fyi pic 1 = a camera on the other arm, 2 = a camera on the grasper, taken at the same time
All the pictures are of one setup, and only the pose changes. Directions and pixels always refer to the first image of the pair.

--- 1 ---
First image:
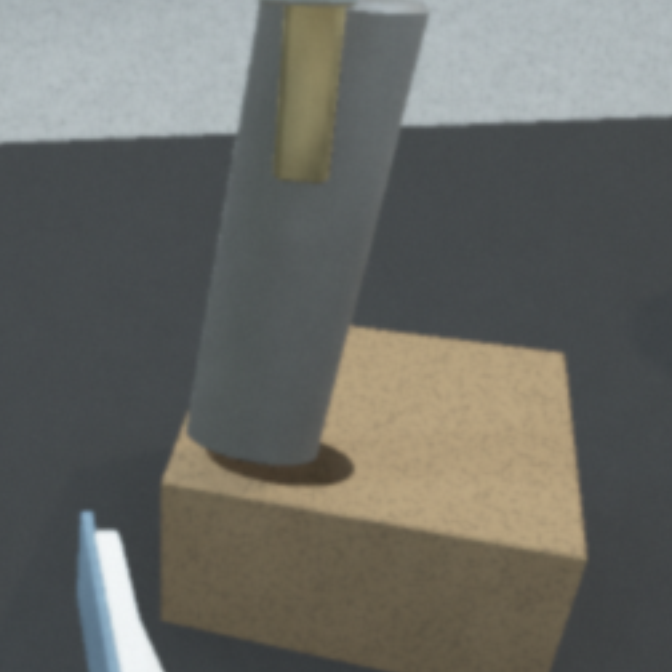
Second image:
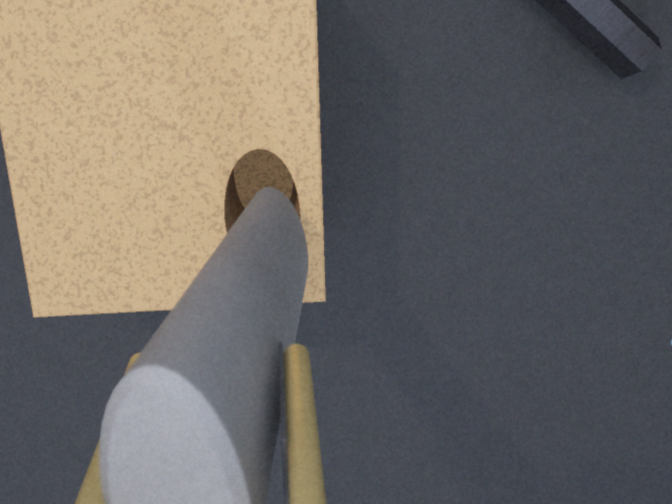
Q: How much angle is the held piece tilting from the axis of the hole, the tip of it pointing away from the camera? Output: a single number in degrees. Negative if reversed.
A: -6
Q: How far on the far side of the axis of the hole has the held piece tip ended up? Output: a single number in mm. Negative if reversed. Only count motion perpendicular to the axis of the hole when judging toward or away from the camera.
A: -2.5
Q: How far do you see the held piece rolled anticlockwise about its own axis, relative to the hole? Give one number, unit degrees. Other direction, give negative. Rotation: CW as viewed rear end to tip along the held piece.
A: 7
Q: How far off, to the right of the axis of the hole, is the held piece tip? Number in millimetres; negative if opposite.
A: -6.3

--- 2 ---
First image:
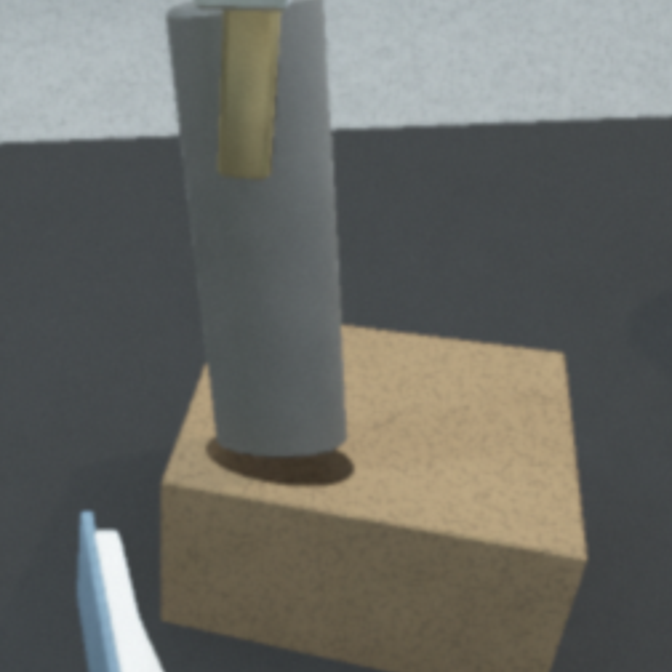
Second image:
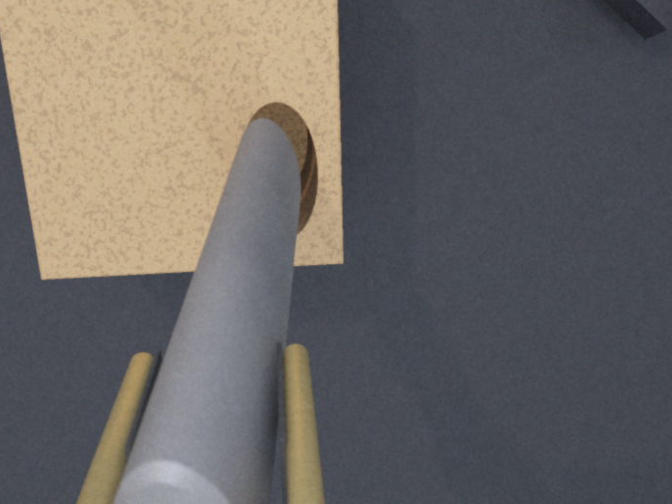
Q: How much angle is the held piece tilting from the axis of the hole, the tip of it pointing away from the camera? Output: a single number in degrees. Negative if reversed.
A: -6
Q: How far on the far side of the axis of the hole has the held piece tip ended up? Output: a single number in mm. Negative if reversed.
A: 2.1
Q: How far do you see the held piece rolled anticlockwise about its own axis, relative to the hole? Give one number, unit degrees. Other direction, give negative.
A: 4
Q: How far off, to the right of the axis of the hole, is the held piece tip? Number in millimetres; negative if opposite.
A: 0.2

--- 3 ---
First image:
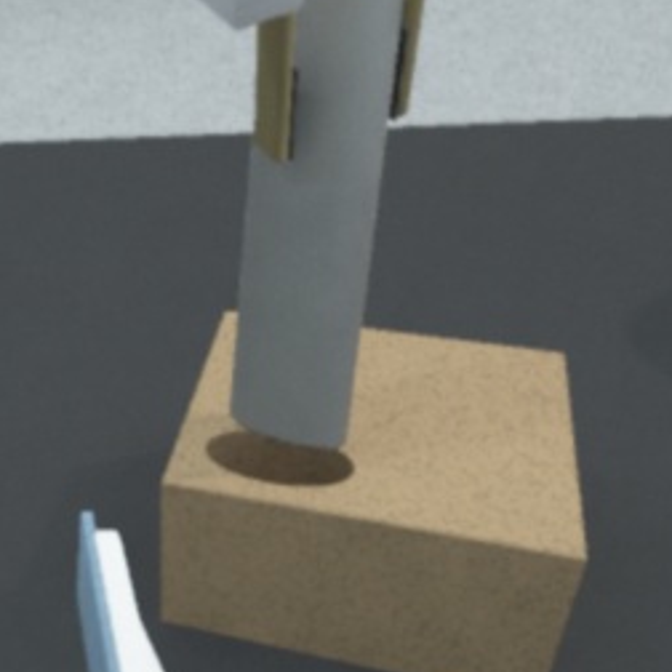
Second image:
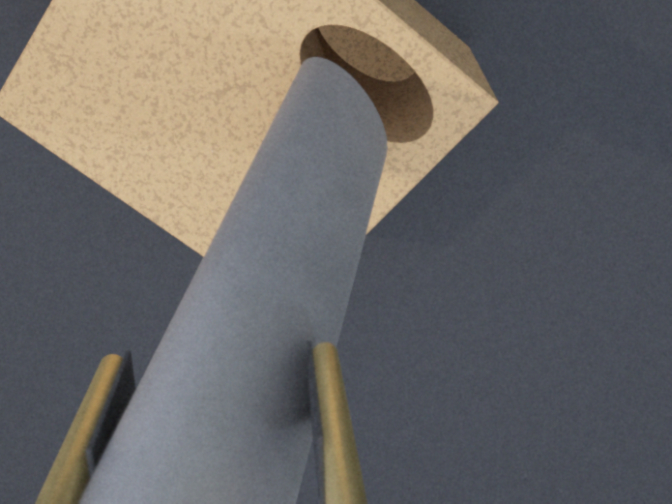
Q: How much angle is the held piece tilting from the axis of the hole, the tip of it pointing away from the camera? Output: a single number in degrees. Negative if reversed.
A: -16
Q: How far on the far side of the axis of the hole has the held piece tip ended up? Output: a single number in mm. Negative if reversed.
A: 6.6
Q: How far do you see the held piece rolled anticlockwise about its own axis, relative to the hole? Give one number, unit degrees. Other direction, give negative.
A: -22
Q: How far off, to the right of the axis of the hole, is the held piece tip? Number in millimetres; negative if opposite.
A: 0.9

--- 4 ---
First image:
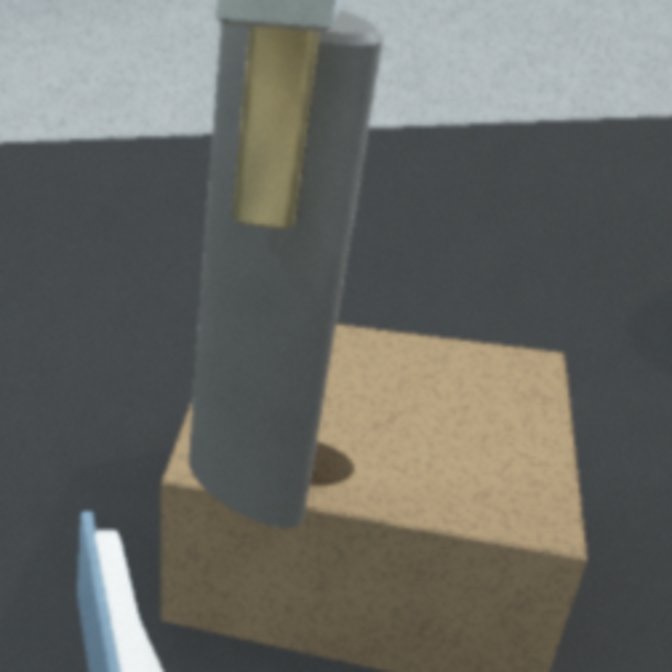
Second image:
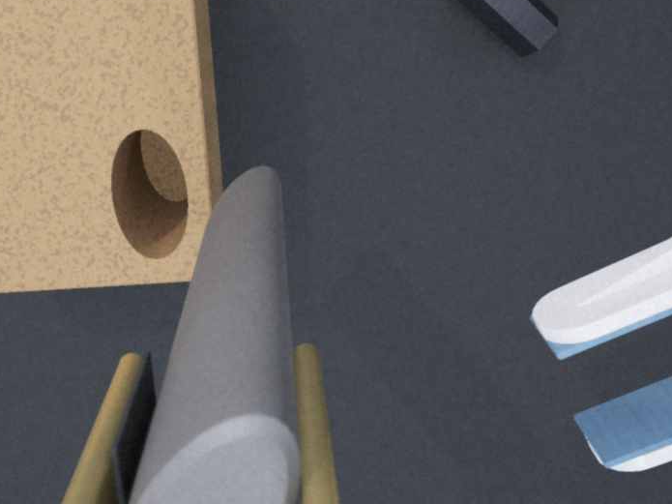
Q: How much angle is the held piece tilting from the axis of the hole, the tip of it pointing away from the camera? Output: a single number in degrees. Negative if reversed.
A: -1
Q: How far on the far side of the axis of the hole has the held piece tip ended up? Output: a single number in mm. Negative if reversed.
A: -20.9
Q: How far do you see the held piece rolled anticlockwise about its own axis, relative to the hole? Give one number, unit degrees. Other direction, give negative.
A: -32
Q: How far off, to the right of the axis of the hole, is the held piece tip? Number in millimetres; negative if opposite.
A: -6.7

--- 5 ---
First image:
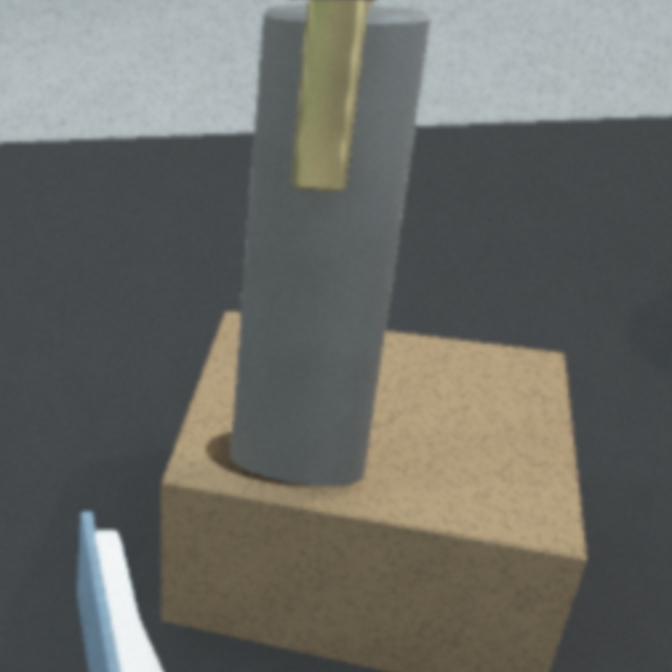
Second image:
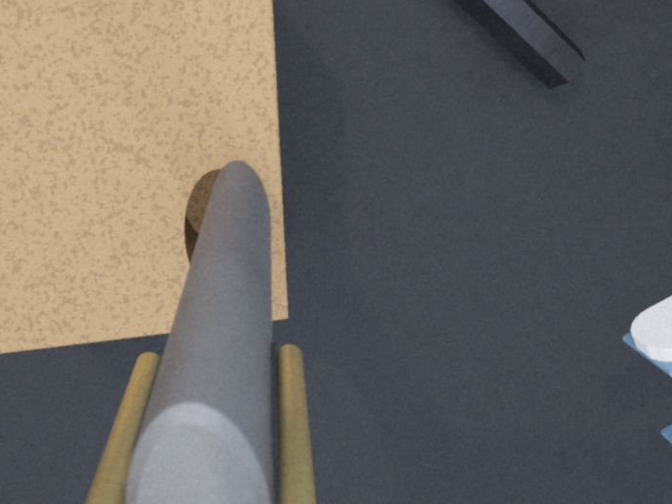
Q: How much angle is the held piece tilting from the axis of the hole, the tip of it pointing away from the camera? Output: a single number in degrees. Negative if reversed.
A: -8
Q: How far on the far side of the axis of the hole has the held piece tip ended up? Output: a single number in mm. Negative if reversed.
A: -4.5
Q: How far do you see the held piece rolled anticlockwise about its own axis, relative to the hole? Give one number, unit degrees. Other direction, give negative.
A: 0
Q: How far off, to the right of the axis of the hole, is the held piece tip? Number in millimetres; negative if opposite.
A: 3.8
